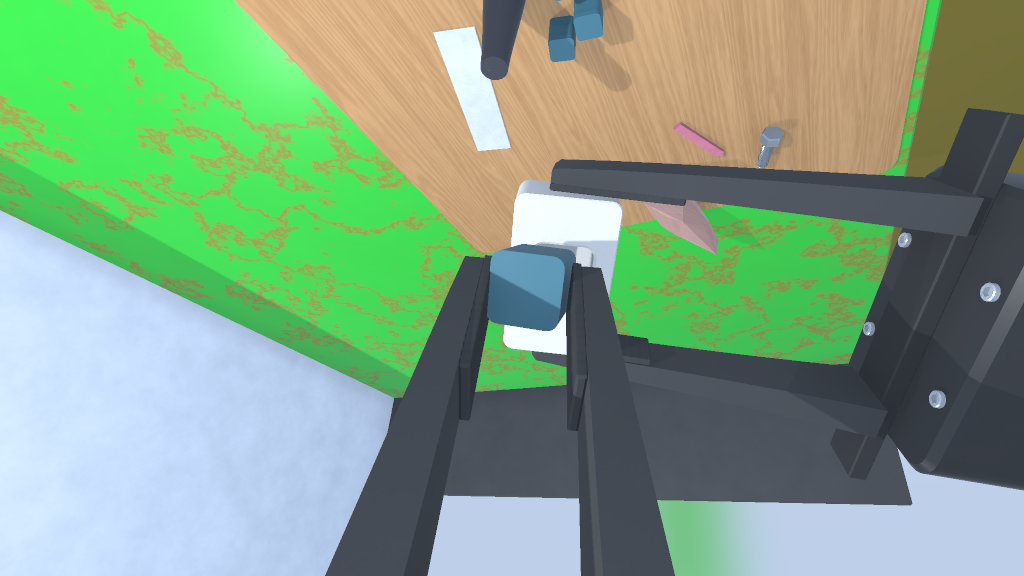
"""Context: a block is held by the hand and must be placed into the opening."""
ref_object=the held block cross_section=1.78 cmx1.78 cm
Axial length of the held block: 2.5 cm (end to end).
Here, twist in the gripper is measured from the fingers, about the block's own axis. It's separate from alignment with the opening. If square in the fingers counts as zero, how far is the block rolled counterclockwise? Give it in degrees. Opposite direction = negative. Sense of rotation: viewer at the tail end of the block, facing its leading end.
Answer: -1
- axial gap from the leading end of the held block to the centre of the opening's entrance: 15 mm
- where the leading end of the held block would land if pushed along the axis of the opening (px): (543, 258)
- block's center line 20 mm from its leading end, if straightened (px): (539, 309)
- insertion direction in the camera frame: [0.08, -0.40, 0.91]

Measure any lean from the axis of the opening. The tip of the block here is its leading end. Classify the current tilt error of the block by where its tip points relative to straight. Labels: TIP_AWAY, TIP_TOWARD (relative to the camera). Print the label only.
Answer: TIP_AWAY

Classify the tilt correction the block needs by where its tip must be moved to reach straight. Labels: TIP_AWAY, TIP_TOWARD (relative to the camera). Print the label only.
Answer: TIP_TOWARD

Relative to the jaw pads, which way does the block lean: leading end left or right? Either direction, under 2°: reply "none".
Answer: right
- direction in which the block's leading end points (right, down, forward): [0.22, -0.13, 0.97]

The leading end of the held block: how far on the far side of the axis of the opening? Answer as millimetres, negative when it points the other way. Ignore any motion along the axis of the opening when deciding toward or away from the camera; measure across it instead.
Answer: -5

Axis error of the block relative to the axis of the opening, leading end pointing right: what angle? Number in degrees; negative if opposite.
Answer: +8

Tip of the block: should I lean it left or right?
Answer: Left.
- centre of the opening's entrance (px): (561, 274)
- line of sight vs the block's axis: 12°
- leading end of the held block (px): (542, 277)
